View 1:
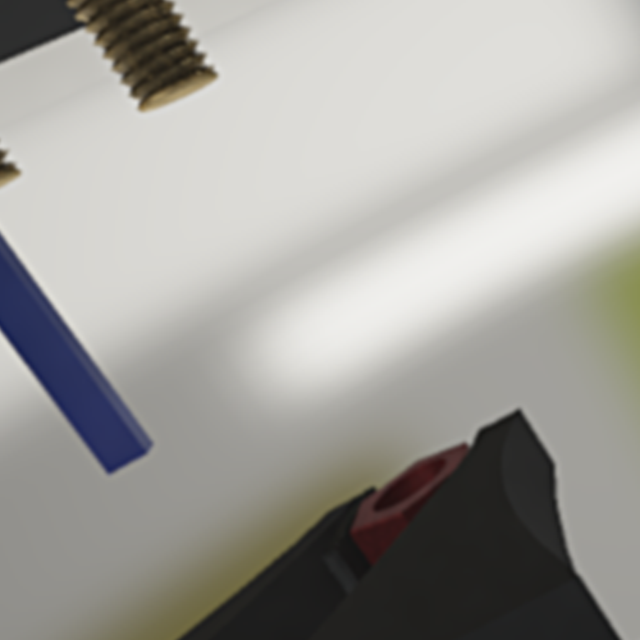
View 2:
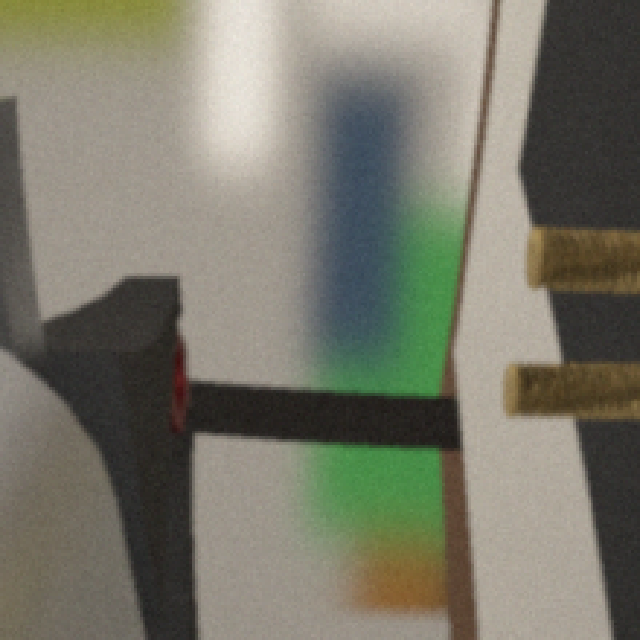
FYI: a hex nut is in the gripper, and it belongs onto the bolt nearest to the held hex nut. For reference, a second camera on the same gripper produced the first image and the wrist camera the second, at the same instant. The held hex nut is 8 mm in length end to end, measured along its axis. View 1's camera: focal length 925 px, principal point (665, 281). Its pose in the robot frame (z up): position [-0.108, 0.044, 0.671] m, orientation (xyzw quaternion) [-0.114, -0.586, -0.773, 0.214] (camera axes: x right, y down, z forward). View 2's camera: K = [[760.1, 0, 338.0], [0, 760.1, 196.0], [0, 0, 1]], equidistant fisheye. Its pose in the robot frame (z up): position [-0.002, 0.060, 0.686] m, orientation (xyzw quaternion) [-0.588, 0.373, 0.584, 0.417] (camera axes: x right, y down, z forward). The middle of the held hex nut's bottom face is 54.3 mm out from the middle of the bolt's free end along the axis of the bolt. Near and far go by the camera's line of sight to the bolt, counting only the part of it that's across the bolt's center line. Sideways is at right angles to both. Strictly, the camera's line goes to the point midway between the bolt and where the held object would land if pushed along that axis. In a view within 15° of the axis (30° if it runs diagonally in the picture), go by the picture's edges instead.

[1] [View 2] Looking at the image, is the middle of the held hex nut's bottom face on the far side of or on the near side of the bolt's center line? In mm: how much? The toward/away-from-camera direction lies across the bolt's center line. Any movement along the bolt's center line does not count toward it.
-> 3.4 mm to the near side
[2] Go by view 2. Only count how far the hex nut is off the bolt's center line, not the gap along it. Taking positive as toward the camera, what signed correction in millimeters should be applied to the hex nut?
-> -3.4 mm
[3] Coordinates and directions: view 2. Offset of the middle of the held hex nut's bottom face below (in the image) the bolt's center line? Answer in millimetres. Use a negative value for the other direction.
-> 1.5
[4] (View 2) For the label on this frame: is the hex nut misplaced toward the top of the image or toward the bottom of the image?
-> Bottom
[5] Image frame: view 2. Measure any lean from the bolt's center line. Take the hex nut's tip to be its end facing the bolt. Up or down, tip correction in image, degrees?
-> Down 5°
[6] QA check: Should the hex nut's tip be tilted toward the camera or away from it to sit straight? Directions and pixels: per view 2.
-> The tip should be tilted 2° toward the camera.
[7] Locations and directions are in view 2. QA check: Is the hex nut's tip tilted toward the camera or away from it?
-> The tip is tilted 2° away from the camera.
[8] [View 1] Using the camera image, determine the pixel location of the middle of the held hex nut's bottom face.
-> (409, 484)
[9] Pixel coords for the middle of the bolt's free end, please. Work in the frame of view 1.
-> (180, 95)
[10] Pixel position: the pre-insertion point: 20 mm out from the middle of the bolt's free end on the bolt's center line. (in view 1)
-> (275, 245)
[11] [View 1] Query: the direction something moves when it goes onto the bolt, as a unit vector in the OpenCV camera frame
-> [-0.43, -0.86, -0.29]
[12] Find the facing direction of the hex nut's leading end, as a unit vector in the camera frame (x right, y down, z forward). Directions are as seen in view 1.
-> [-0.48, -0.85, -0.21]
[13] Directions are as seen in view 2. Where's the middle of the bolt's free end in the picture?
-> (508, 389)
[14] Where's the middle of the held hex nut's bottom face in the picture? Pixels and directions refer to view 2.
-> (180, 379)
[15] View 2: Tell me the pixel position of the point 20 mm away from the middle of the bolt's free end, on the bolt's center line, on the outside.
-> (389, 385)
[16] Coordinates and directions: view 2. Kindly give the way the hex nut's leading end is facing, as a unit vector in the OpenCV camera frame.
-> [1.00, -0.02, 0.02]
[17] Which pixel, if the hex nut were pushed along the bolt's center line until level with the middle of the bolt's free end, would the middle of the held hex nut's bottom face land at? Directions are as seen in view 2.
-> (512, 398)
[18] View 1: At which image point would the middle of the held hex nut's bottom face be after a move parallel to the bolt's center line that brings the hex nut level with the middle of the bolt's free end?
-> (164, 99)
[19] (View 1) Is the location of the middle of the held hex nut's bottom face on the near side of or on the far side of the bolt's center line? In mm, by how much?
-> 3.2 mm to the near side
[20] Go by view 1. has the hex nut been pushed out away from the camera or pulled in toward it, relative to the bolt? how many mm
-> pulled in toward the camera, 3.2 mm
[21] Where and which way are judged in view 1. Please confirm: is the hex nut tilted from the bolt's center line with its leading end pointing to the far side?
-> Yes
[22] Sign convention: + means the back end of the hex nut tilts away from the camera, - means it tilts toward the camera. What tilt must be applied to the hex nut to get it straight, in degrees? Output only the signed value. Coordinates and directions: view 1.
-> +5
